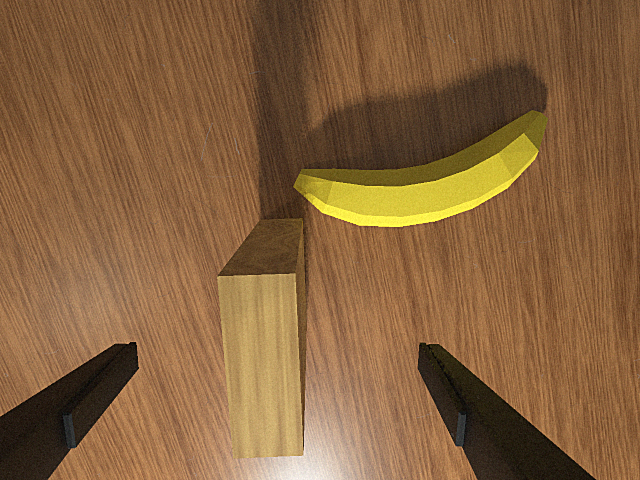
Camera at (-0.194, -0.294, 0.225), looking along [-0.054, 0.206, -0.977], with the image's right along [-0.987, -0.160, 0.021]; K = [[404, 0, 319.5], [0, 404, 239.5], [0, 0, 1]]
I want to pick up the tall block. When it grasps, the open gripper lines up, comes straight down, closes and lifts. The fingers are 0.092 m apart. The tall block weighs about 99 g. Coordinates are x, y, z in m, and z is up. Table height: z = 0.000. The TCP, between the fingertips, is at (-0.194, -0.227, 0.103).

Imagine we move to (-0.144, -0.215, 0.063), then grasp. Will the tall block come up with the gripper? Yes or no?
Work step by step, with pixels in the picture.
Open fingertips: (56, 319) and (274, 319)
Their height above the table: 0.063 m
Way in: a finger hits the tall block at (267, 385).
Answer: No
